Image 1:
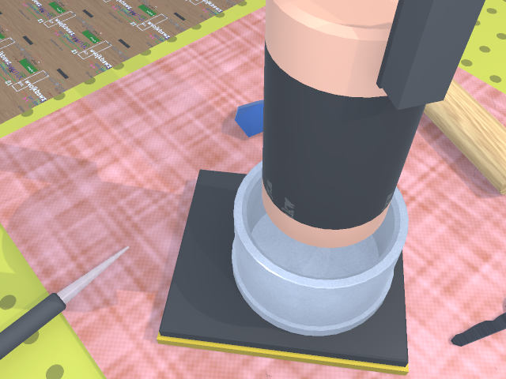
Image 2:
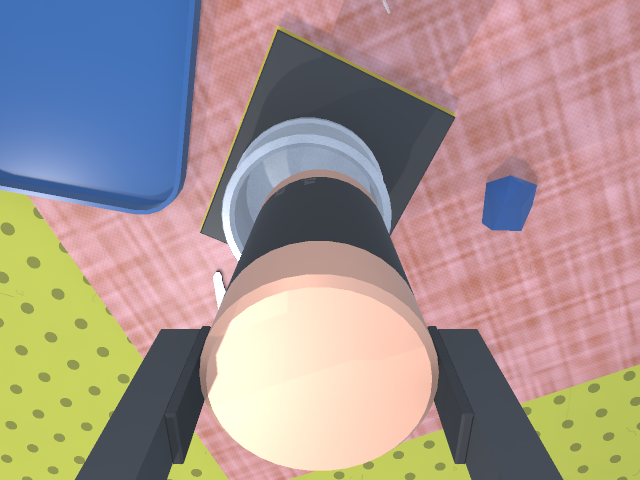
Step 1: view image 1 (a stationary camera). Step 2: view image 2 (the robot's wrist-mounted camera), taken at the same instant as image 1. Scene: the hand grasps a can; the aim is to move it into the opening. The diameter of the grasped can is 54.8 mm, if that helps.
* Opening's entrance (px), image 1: [320, 209]
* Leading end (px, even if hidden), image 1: [324, 196]
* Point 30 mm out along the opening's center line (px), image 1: [328, 164]
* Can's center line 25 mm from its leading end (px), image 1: [330, 159]
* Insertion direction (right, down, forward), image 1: [0.00, 0.61, 0.79]
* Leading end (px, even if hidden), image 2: [319, 229]
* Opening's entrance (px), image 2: [306, 220]
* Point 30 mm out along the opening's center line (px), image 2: [304, 246]
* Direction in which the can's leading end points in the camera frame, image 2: [0.00, -0.36, 0.93]
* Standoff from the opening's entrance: 0.3 mm
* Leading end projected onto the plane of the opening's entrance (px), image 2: [319, 229]
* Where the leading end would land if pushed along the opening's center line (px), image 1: [324, 196]
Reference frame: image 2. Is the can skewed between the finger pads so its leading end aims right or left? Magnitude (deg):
0.1° right
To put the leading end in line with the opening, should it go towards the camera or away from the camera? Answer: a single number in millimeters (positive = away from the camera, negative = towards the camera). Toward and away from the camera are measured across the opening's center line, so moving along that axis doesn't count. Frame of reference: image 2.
-3.7
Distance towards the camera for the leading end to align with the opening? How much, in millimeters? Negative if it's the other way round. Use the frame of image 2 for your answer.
+3.7
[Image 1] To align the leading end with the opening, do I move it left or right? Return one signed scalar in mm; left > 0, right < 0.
+0.5
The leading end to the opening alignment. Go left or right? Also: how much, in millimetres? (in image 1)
0.5 mm left
